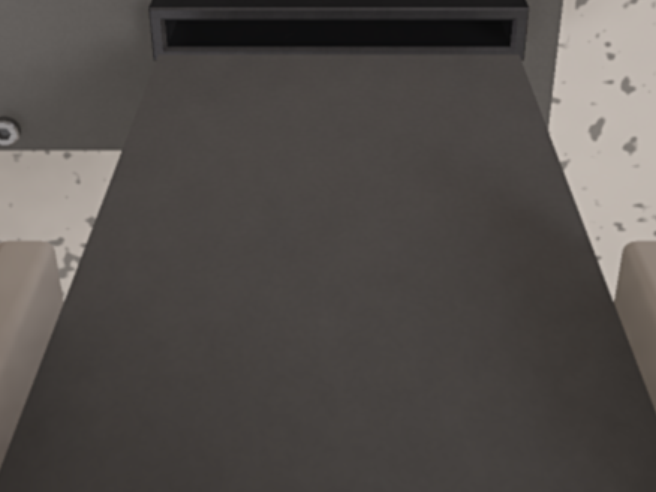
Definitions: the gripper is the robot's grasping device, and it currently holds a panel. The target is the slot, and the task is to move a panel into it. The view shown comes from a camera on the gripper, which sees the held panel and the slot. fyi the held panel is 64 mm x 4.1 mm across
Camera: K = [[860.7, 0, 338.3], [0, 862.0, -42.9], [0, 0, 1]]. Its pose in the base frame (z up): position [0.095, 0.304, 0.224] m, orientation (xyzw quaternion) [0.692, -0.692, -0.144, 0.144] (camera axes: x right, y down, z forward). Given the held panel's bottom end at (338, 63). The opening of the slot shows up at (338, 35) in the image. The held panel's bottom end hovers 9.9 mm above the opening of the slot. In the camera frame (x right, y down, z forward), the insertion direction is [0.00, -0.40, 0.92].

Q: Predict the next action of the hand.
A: It's lined up and straight, so guide it straight in.

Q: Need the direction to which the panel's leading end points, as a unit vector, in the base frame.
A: [0.00, 0.00, -1.00]

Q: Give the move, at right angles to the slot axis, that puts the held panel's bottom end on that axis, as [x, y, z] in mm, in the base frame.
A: [0.3, 0.0, 0.0]

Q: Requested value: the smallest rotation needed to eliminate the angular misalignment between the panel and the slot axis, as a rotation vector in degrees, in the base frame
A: [0, 0, 0]
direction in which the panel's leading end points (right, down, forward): [0.00, -0.40, 0.92]
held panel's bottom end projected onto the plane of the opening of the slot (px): (338, 37)
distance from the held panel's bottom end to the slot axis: 0.3 mm
